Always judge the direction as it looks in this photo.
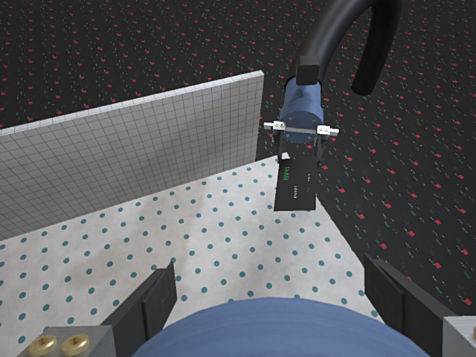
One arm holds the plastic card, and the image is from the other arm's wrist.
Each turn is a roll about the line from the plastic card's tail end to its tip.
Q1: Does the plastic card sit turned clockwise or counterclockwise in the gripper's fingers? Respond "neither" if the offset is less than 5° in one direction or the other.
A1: Counterclockwise

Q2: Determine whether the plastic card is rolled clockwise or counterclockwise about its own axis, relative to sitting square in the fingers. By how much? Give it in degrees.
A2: Counterclockwise, 19°
